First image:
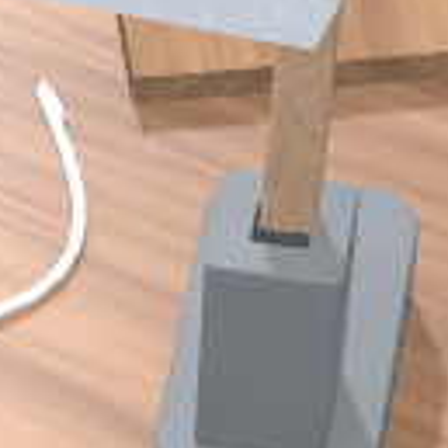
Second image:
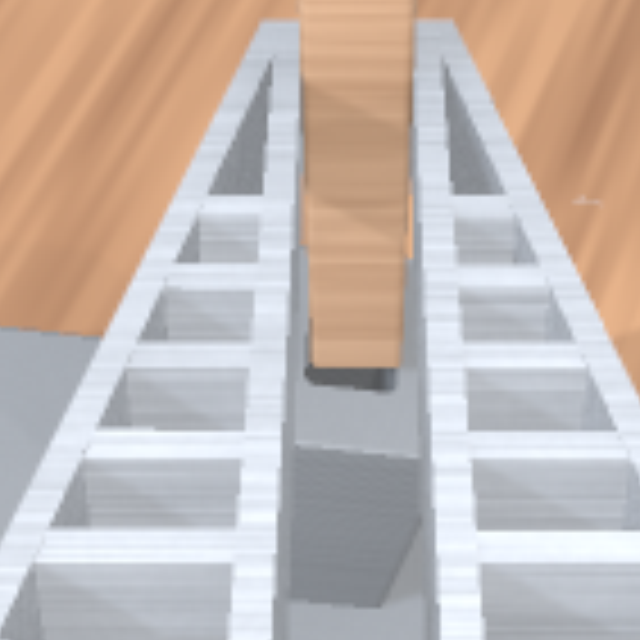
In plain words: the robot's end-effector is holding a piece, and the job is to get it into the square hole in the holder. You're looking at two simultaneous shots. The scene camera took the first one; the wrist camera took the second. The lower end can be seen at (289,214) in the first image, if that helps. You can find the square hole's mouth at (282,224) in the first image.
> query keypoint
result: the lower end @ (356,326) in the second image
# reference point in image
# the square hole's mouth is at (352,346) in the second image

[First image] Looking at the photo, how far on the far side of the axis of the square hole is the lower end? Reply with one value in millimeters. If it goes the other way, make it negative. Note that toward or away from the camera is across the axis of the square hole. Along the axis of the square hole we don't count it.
-0.1

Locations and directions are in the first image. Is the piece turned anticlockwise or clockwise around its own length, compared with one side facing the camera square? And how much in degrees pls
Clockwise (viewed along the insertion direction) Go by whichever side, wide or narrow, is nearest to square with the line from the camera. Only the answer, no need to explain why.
2° clockwise

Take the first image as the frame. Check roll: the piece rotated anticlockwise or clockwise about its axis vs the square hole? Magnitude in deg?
3° anticlockwise

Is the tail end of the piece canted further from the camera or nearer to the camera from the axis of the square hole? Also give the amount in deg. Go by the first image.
9° further

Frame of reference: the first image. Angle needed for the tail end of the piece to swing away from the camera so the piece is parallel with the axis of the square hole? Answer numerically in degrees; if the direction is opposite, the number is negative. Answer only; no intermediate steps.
-9

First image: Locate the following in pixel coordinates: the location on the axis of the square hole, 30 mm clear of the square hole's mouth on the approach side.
(293,87)

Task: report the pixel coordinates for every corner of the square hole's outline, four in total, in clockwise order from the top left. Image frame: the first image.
(258,199), (316,207), (307,249), (249,241)

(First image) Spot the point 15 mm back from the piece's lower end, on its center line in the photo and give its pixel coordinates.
(297,137)

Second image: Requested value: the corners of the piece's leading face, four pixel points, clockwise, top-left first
(312,286), (401,287), (402,368), (311,367)

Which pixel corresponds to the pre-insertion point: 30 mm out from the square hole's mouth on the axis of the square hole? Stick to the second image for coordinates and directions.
(403,197)

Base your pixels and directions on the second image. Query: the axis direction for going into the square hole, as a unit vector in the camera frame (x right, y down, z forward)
[-0.15, 0.61, 0.78]

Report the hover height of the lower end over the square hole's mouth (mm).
2.5

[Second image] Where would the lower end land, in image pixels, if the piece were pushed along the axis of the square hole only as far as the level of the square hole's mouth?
(353,337)

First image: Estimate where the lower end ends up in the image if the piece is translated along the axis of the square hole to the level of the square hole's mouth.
(288,225)

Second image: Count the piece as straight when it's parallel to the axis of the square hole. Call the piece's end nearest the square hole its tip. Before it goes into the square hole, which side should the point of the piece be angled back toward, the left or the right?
It should be angled back toward the left.
